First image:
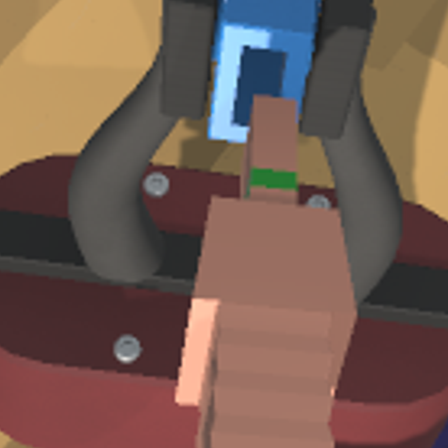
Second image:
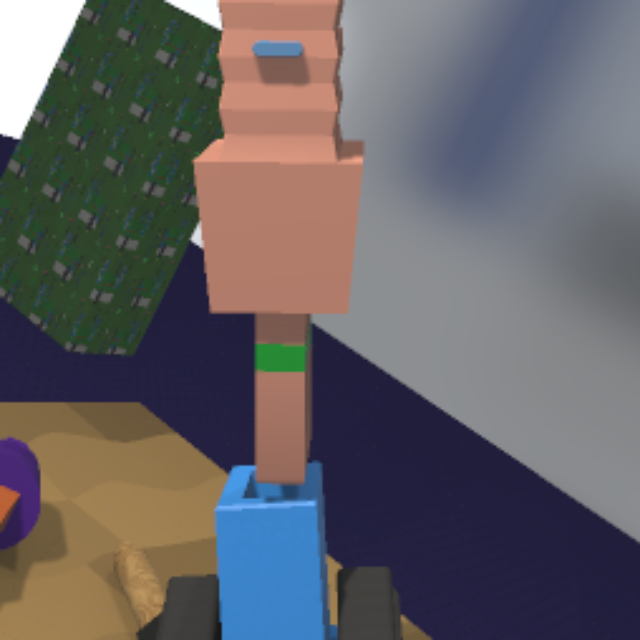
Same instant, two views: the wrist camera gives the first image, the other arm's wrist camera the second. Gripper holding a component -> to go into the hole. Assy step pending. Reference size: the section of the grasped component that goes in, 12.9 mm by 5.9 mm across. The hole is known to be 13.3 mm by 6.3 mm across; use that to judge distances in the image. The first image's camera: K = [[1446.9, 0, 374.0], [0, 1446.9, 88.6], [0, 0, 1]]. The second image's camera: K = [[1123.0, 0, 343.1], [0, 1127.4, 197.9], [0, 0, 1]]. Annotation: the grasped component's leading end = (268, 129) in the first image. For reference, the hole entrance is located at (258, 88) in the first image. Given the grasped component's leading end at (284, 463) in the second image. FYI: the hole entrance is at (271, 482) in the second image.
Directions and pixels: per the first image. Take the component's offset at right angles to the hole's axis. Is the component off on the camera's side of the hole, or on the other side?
the other side
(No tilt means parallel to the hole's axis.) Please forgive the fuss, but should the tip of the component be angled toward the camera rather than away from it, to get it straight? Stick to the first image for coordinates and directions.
No
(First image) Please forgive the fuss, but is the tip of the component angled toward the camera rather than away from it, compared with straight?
Yes
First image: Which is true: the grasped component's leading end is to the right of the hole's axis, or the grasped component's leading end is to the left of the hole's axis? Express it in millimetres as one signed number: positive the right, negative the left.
2.1
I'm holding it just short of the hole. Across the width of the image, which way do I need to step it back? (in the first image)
To the left.
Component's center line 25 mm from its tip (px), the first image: (265, 265)
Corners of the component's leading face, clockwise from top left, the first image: (254, 94), (295, 99), (282, 162), (243, 158)
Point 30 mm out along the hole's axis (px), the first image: (242, 220)
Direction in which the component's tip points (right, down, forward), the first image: [-0.04, -0.67, 0.74]
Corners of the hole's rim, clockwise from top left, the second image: (252, 470), (298, 467), (292, 496), (242, 498)
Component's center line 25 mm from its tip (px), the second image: (284, 270)
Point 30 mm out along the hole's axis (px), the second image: (258, 252)
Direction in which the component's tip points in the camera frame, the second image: [-0.01, 0.98, 0.18]
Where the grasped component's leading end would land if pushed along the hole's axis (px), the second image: (286, 490)
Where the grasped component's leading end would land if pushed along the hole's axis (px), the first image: (270, 115)
